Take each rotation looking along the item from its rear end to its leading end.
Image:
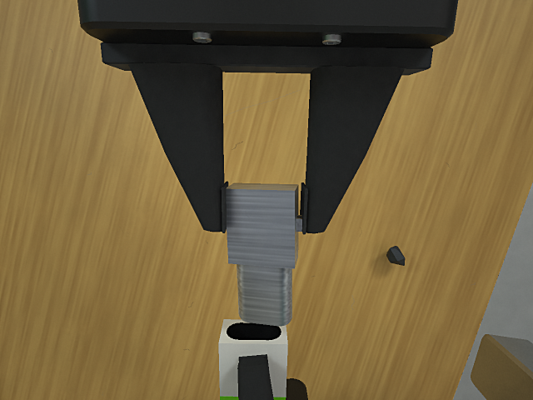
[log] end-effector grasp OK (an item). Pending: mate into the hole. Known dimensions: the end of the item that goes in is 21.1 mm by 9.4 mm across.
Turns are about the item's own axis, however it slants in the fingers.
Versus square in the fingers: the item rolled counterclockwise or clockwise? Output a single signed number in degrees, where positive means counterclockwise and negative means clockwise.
-12
